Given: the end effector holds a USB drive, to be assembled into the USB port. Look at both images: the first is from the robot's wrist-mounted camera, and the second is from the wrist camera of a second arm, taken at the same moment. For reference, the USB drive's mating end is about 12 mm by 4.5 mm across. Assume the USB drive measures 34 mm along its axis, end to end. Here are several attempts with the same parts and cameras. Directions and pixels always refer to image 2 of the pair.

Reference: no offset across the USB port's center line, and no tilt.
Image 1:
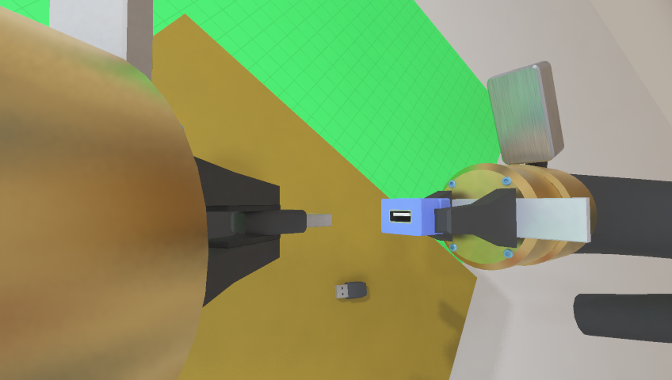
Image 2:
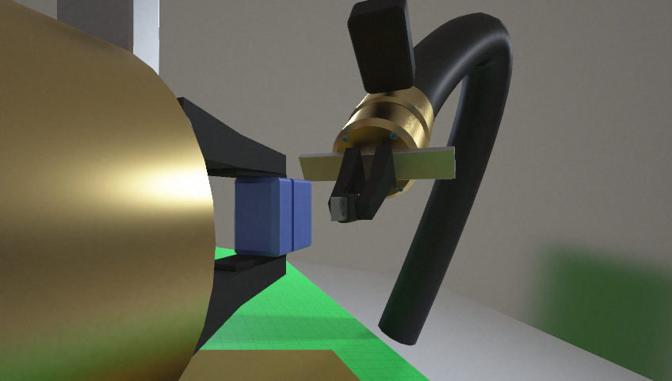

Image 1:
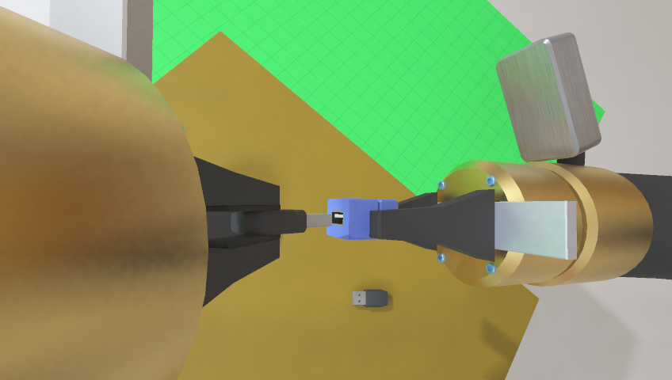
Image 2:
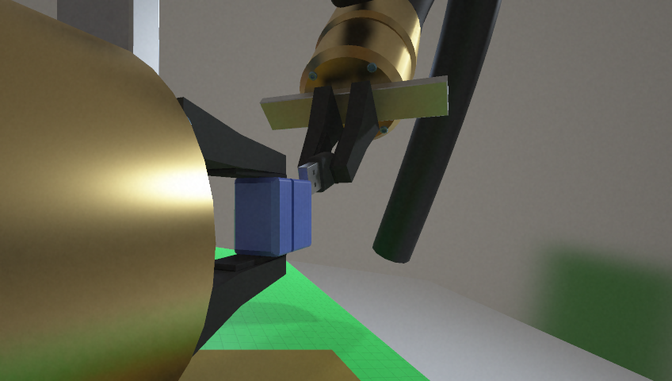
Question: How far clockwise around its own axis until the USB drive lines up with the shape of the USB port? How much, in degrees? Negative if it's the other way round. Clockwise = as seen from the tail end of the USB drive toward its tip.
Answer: 0
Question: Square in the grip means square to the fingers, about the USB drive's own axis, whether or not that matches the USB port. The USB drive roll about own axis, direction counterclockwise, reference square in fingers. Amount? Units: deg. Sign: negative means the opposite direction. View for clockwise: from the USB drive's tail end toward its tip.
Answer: 0
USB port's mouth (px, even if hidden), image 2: [291, 213]
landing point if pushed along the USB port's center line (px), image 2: [290, 180]

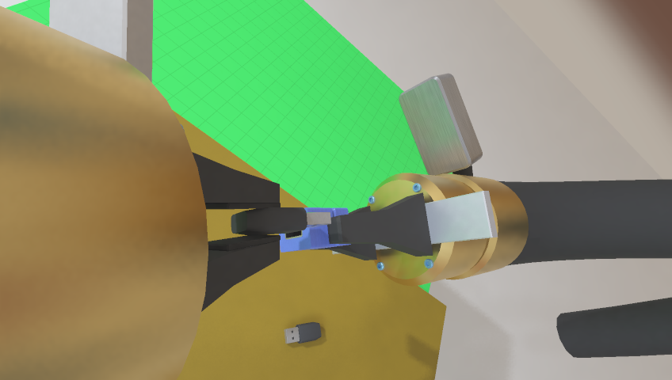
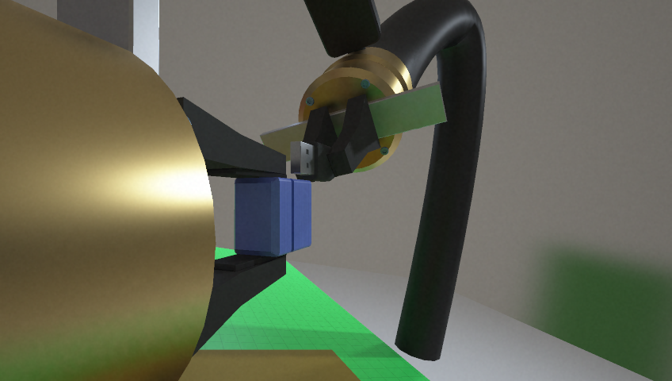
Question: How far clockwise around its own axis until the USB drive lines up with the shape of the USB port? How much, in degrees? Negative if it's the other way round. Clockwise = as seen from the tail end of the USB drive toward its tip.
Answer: -1
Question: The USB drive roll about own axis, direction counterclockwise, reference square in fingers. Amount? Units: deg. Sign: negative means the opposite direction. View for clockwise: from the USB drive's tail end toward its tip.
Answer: 10
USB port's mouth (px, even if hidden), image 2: [291, 213]
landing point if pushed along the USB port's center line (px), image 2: [295, 157]

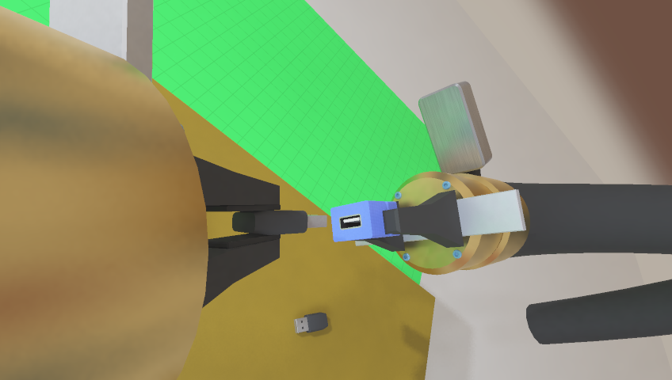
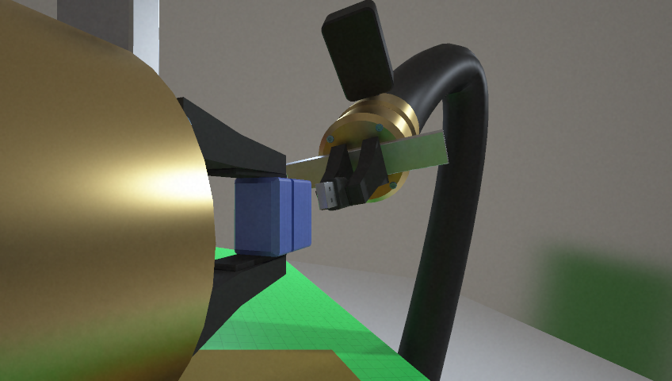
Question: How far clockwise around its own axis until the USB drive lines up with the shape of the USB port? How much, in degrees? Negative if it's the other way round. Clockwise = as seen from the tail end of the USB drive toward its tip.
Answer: -9
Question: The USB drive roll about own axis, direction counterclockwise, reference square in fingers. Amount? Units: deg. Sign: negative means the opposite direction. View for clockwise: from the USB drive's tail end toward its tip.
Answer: 0
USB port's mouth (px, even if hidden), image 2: [291, 213]
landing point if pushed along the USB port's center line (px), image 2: [291, 196]
